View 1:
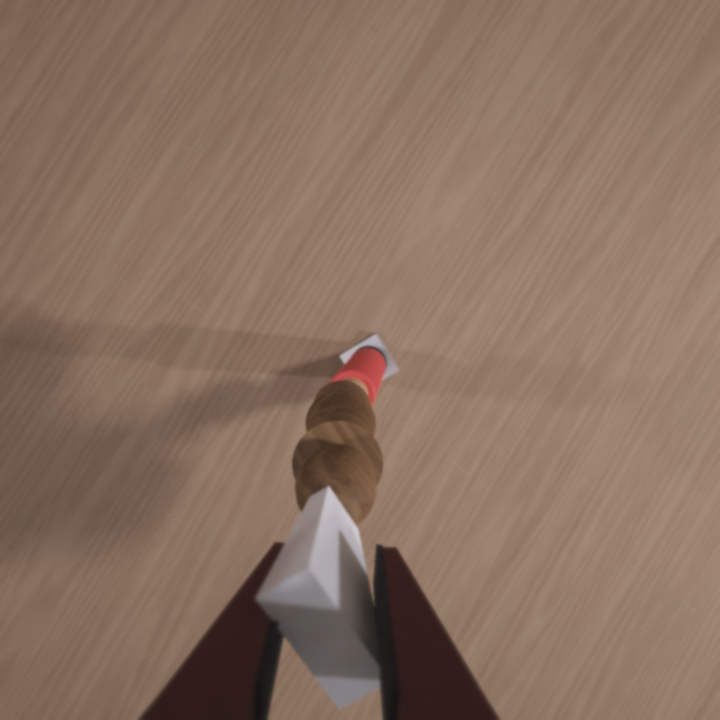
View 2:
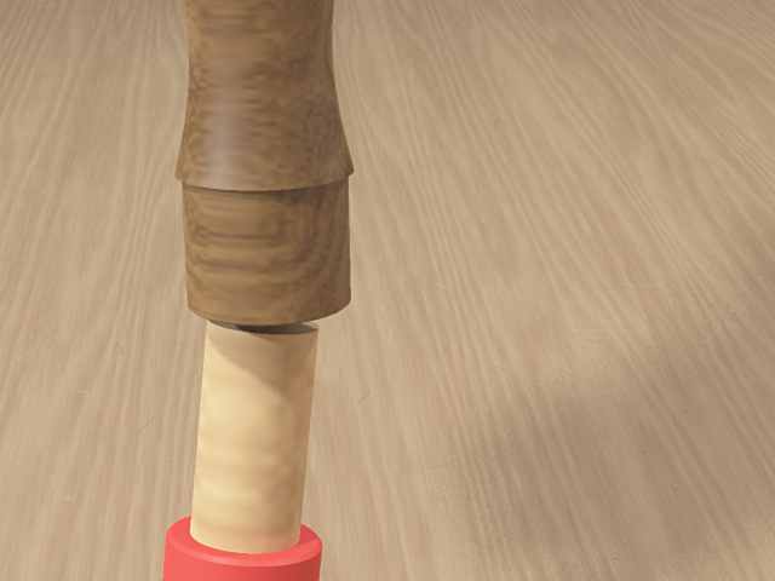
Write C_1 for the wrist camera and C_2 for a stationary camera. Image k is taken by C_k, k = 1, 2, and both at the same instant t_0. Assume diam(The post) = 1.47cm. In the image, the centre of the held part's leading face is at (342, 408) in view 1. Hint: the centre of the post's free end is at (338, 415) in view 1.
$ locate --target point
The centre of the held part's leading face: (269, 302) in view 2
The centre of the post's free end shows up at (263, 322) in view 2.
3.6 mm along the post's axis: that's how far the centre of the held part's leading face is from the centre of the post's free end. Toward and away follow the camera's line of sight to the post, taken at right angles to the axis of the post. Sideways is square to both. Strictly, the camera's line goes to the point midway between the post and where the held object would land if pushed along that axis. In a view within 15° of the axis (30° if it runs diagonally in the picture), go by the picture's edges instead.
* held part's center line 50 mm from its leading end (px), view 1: (337, 468)
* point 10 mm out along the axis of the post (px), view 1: (333, 424)
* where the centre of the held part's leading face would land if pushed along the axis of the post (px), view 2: (267, 329)
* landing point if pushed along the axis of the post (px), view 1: (343, 405)

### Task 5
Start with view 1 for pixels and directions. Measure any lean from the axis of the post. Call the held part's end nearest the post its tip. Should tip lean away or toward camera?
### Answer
toward

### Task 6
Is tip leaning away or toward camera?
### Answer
away

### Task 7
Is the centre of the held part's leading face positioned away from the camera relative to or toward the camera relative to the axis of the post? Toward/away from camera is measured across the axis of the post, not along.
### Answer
toward

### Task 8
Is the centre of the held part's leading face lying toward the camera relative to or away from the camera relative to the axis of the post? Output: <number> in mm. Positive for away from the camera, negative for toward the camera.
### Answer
-4.3
